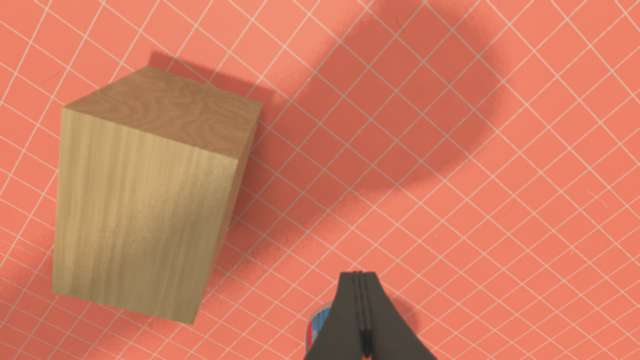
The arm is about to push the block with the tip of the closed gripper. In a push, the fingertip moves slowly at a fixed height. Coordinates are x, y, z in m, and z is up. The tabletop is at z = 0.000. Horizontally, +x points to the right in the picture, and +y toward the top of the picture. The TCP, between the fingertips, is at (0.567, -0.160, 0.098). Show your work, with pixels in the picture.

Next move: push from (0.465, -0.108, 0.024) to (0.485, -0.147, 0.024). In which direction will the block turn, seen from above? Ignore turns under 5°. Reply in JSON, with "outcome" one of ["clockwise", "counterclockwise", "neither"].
Center of mass: (168, 187)
Path: (73, 41) to (147, 140)
The line of the push goes through the center of mass.
The fingertip meets that side 44° from head-on, so it slides along it, and the force ends up left of the center of mass.
That turns it clockwise.
Answer: {"outcome": "clockwise"}
